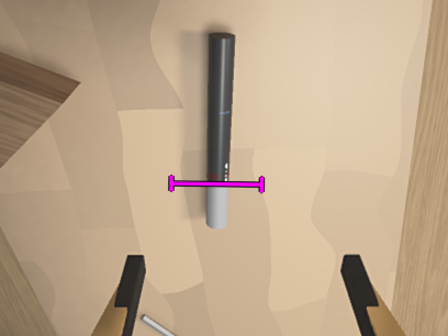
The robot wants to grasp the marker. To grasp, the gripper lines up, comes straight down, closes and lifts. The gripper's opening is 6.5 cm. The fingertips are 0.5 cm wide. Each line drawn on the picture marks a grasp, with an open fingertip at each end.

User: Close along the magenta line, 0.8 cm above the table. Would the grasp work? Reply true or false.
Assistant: true
